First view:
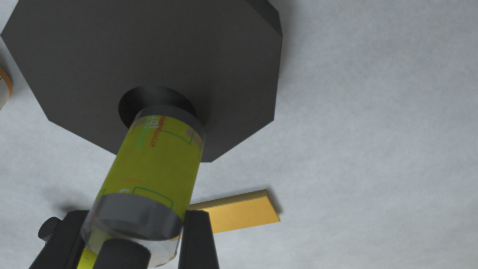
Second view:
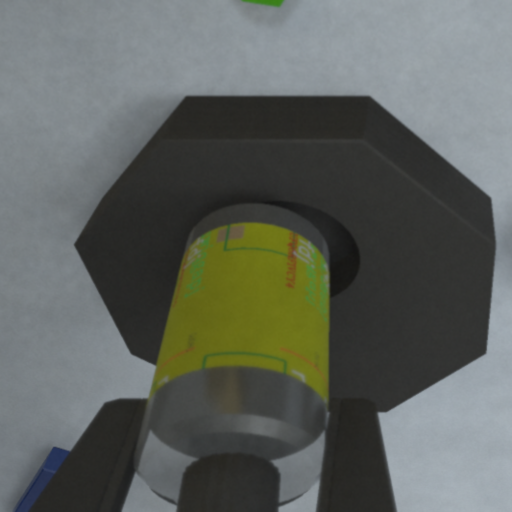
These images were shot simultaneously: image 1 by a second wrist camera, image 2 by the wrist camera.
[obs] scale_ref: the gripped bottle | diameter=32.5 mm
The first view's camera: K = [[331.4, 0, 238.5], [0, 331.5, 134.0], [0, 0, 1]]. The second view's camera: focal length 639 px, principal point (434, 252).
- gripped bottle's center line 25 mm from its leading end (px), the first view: (155, 173)
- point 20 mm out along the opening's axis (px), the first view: (149, 149)
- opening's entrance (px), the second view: (289, 256)
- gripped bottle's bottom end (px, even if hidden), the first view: (171, 129)
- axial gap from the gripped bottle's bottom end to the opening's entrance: 0.36 cm
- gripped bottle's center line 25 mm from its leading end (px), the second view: (250, 332)

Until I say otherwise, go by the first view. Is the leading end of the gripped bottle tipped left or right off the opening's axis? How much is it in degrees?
6° right

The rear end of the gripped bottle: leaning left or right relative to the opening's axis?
left
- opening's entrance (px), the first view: (158, 115)
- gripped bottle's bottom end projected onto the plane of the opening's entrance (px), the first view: (172, 123)
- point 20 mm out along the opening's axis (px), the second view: (275, 317)
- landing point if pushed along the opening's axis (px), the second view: (263, 241)
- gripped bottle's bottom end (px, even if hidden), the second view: (260, 251)

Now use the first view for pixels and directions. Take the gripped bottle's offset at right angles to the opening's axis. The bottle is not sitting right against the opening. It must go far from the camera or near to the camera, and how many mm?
Near to the camera, by 2.8 mm.

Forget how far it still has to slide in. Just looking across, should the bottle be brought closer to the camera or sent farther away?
closer
